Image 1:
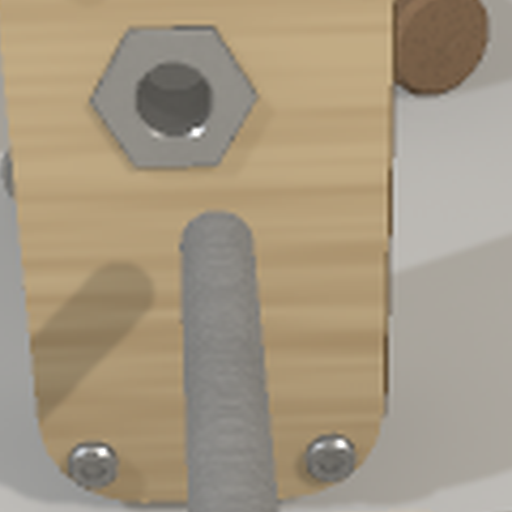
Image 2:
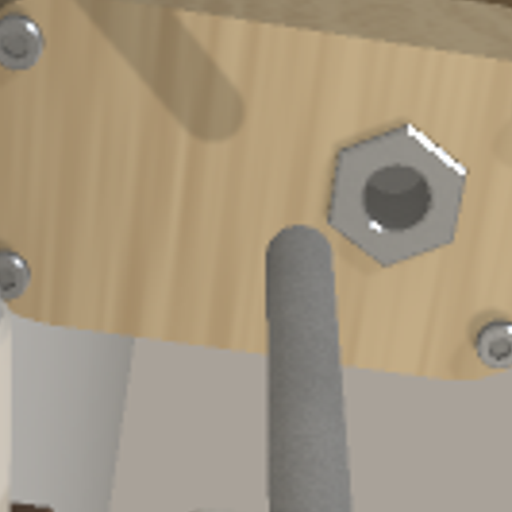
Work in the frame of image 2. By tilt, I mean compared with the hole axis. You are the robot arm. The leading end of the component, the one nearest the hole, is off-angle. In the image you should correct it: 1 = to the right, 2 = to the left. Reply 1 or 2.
1
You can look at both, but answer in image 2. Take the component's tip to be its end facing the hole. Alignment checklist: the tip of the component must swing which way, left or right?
right
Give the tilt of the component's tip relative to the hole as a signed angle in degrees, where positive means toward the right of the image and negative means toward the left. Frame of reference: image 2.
-2.1°
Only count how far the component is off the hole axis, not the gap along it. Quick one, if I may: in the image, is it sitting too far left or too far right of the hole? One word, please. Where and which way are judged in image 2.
left
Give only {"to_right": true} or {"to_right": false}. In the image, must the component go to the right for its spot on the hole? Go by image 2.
{"to_right": true}
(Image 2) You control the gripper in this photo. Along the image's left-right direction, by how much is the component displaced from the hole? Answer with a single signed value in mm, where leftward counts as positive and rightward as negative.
+10.2 mm
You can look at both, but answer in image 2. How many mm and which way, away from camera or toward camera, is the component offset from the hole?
2.0 mm away from the camera.
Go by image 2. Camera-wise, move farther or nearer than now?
Nearer
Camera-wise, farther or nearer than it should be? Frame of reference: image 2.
Farther
